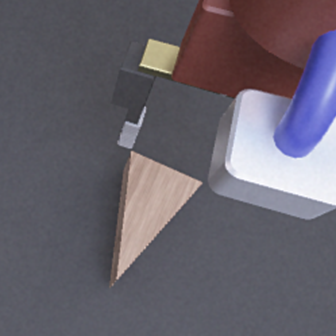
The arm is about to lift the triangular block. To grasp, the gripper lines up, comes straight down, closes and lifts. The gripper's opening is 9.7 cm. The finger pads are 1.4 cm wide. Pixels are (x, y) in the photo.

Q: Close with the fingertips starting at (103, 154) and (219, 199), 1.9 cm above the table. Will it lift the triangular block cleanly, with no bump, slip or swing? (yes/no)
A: yes
